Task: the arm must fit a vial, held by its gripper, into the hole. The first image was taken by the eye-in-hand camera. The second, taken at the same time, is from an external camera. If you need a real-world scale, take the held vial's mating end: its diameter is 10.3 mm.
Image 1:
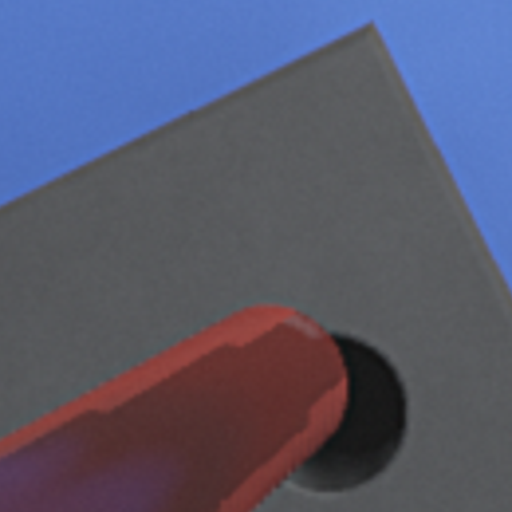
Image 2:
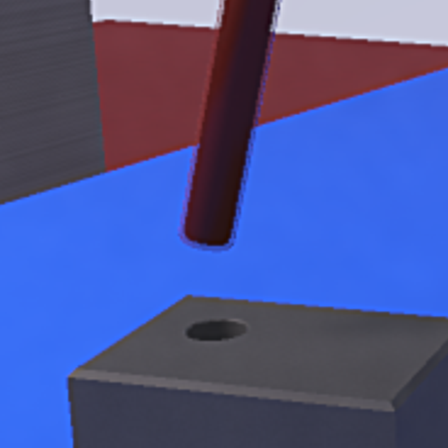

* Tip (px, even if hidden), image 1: (273, 381)
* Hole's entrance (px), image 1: (329, 413)
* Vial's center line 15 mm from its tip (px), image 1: (201, 433)
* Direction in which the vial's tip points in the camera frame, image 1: [0.17, 0.00, 0.99]
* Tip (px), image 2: (205, 242)
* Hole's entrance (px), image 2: (217, 329)
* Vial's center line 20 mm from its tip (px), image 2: (225, 137)
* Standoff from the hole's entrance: 18 mm
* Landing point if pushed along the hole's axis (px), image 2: (212, 336)
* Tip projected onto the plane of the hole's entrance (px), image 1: (294, 373)
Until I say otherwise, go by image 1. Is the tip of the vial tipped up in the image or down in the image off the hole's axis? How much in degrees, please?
9.4° up
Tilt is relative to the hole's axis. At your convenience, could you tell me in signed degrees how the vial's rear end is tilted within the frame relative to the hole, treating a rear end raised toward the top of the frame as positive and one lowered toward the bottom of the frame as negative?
-9.4°
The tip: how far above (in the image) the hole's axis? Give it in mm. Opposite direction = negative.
+3
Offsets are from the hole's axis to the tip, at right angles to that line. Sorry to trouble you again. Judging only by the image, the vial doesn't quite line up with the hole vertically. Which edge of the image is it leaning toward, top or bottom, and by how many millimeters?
Top, 3 mm
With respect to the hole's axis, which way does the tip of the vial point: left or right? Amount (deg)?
10.3° right
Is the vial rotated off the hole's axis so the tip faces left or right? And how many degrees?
10.3° right
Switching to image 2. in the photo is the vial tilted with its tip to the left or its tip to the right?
left
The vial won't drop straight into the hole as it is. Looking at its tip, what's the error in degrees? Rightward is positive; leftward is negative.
-13.6°
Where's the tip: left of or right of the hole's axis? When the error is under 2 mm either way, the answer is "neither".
neither
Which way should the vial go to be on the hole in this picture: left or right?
right
